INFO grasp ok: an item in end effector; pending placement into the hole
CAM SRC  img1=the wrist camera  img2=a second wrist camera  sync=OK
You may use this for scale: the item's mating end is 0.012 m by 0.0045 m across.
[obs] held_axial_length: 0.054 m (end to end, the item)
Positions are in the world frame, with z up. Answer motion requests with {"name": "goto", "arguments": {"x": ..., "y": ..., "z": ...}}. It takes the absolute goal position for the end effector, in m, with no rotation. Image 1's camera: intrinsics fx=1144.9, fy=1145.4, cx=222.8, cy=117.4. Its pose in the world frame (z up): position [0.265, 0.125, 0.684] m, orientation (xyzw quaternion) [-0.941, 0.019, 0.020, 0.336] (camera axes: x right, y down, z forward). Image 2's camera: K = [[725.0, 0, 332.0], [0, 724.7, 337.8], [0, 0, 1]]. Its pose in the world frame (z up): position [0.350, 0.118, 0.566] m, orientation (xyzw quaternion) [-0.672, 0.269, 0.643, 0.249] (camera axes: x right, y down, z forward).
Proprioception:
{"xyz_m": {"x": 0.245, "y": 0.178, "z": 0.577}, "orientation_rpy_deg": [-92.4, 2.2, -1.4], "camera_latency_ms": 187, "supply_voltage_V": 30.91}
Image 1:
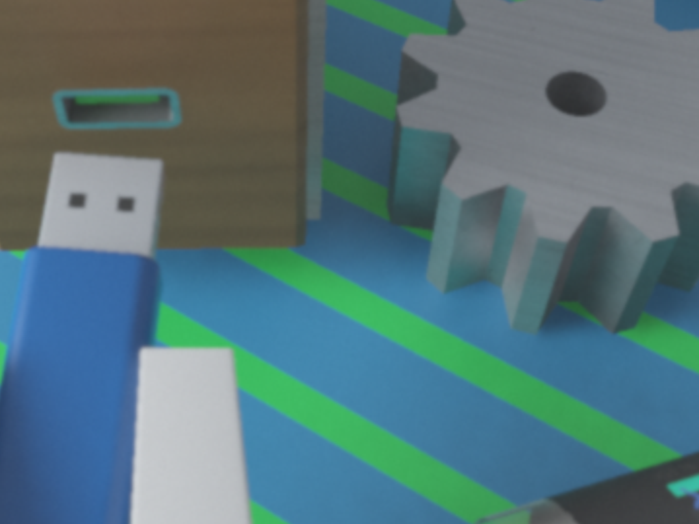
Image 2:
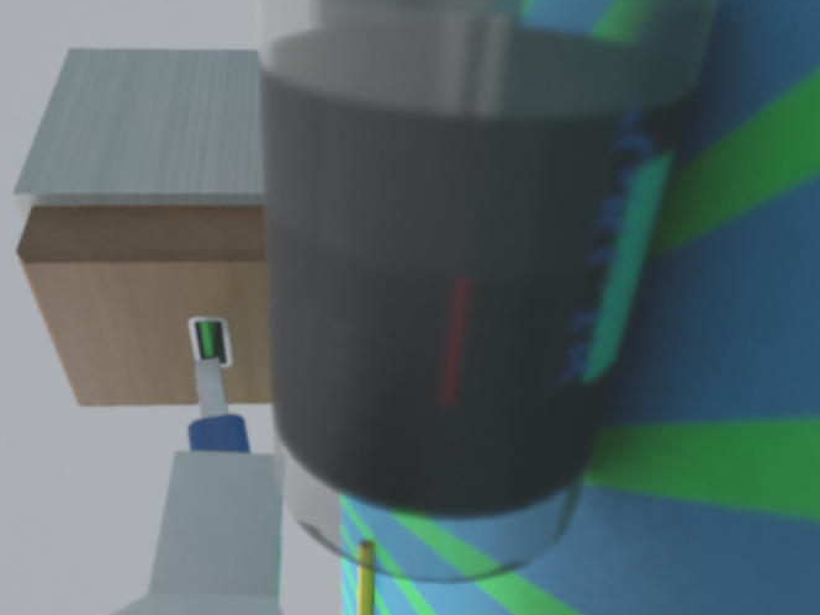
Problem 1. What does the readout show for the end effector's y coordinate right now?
0.178
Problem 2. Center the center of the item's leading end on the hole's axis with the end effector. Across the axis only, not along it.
{"name": "goto", "arguments": {"x": 0.245, "y": 0.178, "z": 0.577}}
